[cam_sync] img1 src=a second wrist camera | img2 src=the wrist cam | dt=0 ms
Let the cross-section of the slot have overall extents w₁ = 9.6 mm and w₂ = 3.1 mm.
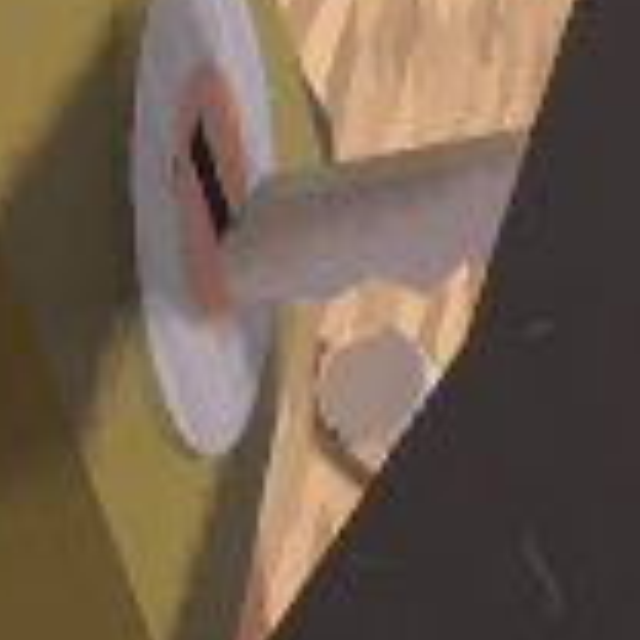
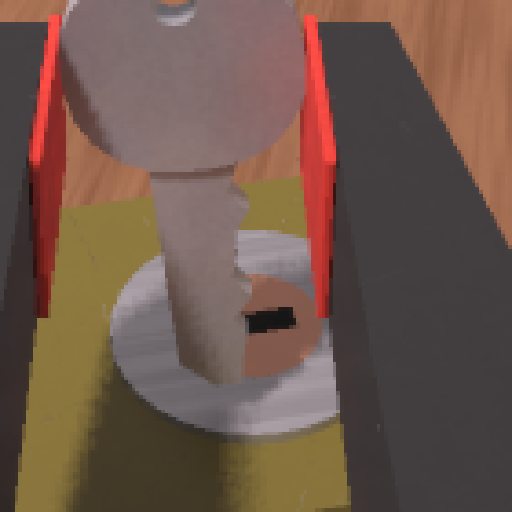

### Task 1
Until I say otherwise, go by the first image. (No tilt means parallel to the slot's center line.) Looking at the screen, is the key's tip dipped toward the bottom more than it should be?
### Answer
Yes
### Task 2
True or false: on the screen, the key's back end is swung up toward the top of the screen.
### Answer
True
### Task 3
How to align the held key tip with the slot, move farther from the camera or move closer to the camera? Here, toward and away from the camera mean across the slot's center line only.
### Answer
Farther
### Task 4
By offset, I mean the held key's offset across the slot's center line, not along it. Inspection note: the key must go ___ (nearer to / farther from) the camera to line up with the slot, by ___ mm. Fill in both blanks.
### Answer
Farther from, 10.2 mm
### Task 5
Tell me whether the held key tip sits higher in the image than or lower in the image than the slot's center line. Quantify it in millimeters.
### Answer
Lower, 4.3 mm
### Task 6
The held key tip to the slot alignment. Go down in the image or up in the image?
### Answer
Up
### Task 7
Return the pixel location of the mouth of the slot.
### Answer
[211, 188]
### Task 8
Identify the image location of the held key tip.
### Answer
[229, 267]
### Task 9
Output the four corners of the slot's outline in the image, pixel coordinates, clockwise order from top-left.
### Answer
[197, 109], [233, 226], [225, 267], [187, 148]
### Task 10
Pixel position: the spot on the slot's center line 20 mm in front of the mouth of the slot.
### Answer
[553, 158]
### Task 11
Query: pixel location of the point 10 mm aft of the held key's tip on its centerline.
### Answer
[410, 233]
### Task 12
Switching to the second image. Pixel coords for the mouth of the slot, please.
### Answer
[250, 323]
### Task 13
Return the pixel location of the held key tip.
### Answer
[228, 374]
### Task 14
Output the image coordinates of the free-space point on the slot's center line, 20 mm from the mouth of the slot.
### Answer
[247, 165]
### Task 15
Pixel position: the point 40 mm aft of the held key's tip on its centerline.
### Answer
[176, 15]
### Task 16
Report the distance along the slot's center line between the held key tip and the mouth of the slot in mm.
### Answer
3.7 mm
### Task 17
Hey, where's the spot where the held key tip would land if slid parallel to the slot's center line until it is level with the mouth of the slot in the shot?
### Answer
[229, 404]
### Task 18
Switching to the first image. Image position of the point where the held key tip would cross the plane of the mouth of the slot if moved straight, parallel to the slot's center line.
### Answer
[160, 273]
